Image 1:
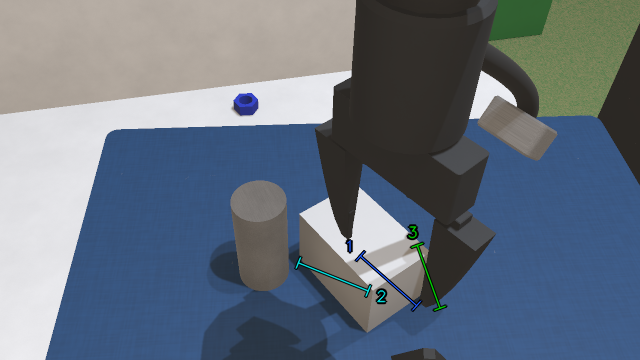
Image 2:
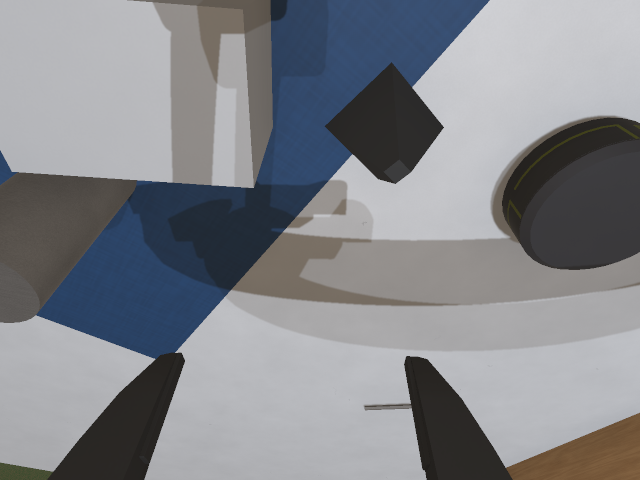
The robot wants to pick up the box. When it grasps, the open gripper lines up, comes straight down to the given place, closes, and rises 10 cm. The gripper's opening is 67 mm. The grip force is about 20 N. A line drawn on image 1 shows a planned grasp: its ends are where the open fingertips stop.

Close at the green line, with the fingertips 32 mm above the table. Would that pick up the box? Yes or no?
No
